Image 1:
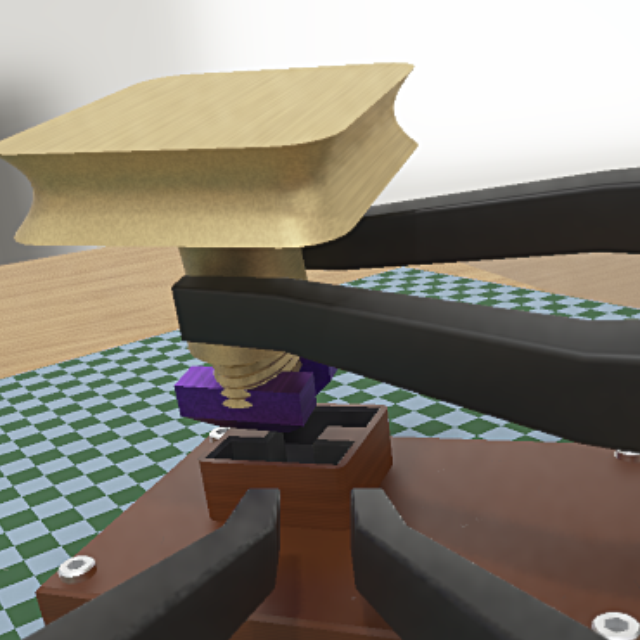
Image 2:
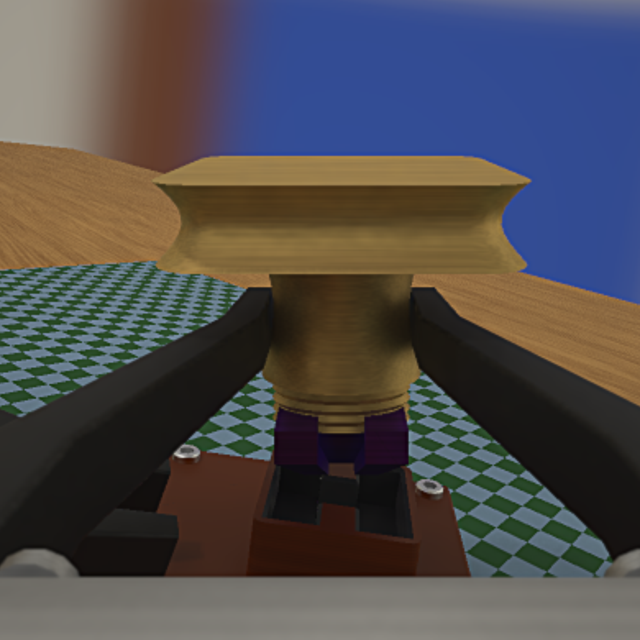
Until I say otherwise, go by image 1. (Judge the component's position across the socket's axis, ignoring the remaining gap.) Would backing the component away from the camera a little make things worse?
Yes

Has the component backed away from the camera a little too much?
Yes

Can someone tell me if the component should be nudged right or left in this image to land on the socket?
It should be nudged right.

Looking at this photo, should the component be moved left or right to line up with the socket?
It should be moved right.

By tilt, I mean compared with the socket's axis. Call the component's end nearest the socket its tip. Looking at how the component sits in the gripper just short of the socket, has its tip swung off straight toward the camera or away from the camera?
Its tip has swung 8.6° away from the camera.

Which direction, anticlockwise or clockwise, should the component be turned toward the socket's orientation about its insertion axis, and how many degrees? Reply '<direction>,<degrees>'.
clockwise,2.0

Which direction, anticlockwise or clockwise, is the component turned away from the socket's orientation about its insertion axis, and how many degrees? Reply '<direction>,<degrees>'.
anticlockwise,2.0
